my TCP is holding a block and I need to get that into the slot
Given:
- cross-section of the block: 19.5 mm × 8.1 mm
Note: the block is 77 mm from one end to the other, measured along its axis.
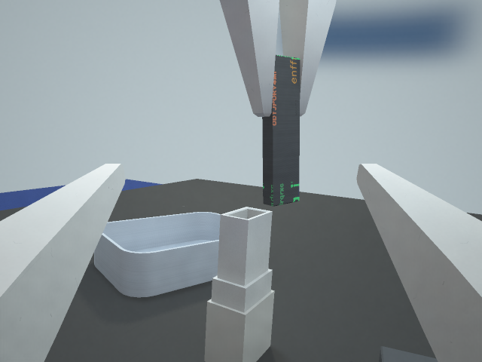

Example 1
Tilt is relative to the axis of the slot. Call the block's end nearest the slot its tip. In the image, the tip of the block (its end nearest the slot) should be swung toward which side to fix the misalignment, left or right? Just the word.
left

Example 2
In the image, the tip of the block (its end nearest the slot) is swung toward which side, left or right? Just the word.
right

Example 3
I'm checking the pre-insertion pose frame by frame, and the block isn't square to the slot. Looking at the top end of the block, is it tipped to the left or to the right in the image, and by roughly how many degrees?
To the left, about 4°

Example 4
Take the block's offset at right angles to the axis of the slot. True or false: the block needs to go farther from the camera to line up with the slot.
True

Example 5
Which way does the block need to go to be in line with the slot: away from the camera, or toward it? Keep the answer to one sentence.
It needs to go away from the camera.

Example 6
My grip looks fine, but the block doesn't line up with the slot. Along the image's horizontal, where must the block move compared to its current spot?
To the left of it.
